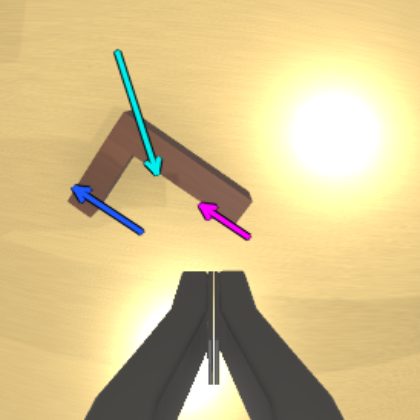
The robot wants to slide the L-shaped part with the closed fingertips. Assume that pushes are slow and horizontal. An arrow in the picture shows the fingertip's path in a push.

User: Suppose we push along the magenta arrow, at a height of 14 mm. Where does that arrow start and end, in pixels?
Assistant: From (248, 236) to (201, 205)

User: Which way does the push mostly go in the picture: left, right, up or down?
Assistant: left

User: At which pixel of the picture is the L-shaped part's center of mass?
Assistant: (153, 169)

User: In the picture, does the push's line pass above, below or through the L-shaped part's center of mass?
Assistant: Through it

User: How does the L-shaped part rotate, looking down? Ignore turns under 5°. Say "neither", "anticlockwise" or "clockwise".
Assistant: neither
